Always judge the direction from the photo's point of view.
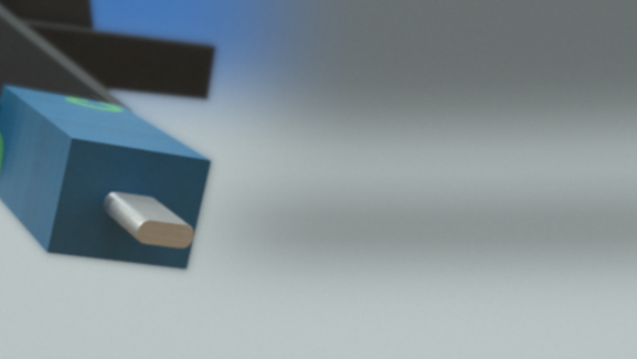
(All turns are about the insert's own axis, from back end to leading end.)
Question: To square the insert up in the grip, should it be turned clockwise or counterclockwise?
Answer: counterclockwise
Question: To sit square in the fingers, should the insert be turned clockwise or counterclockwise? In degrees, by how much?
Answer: 4 degrees counterclockwise
